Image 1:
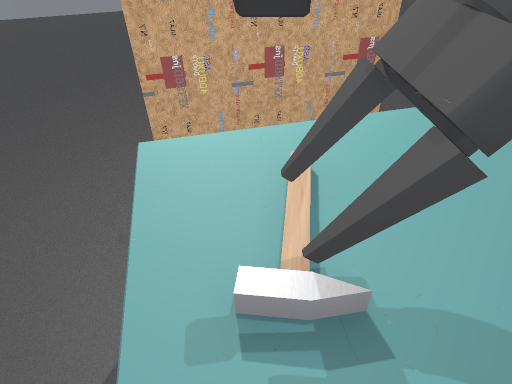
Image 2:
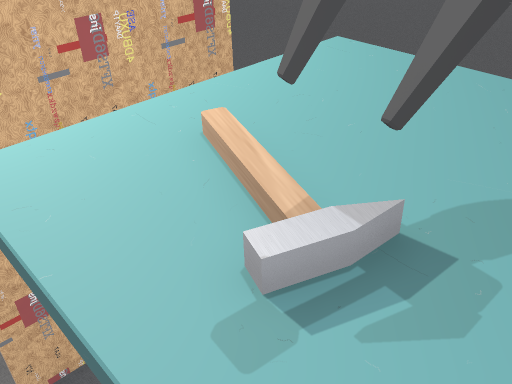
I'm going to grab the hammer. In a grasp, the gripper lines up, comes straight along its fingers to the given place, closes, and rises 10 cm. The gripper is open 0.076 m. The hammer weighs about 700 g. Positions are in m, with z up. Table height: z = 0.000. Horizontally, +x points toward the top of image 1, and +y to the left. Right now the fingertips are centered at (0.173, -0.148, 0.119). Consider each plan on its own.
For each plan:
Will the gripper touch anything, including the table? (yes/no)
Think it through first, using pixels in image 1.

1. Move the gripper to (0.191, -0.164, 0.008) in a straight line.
Path of the gripper's tip: (295, 212) to (305, 288)
Height above the table: 0.119 m to 0.008 m
After 0.096 m, a finger hits the hammer at (298, 245).
Answer: yes

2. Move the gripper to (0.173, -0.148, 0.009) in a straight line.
Path of the gripper's tip: (295, 212) to (290, 304)
Height above the table: 0.119 m to 0.009 m
After 0.094 m, a finger hits the hammer at (286, 257).
Answer: yes
